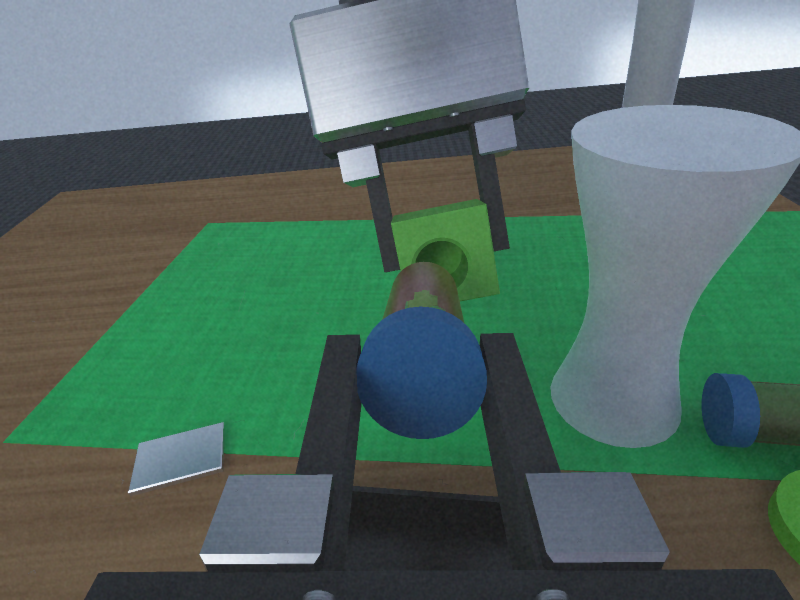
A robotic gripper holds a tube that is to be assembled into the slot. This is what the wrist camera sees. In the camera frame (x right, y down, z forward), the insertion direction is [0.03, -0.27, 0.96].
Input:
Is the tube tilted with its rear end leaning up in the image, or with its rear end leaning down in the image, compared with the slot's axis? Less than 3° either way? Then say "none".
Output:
none
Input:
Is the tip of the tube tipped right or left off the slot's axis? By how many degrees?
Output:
Right, 2°
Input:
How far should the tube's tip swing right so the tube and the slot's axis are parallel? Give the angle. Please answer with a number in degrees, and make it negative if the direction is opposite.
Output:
-2
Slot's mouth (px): (441, 268)
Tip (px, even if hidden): (424, 293)
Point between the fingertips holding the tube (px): (419, 359)
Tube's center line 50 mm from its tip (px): (422, 333)
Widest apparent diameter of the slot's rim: 54 px
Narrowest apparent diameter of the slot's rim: 52 px
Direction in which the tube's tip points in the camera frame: [0.06, -0.27, 0.96]
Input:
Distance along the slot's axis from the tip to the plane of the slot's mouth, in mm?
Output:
Unclear when looking along the axis: probably 41 to 68 mm. A look from the side would settle it.
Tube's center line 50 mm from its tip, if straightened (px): (427, 333)
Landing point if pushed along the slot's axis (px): (422, 268)
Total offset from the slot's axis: 10.2 mm
